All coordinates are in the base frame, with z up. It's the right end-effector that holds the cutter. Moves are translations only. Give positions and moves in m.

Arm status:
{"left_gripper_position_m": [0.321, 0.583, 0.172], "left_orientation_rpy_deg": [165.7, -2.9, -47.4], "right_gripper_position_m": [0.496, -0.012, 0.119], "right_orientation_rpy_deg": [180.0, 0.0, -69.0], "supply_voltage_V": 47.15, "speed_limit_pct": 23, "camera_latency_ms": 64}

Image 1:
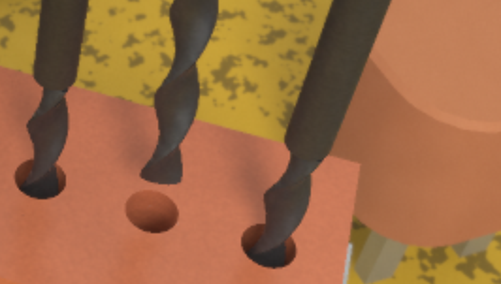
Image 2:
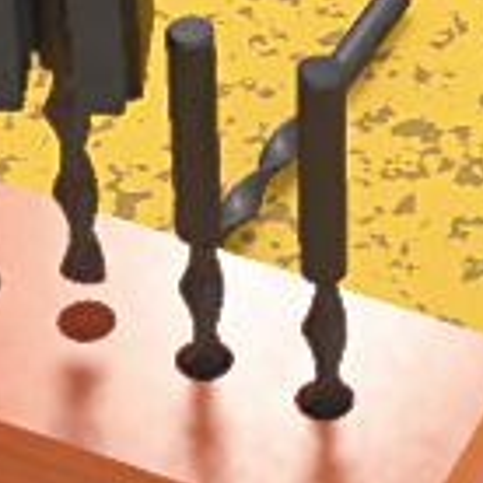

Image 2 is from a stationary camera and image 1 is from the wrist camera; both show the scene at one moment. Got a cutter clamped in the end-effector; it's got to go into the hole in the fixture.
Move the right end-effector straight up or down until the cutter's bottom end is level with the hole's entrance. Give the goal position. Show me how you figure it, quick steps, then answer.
Now at [0.496, -0.012, 0.119]
Move by [0.000, 0.000, -0.008]
x: 0.496 + 0.000 = 0.496
y: -0.012 + 0.000 = -0.012
z: 0.119 - 0.008 = 0.111
Answer: [0.496, -0.012, 0.111]
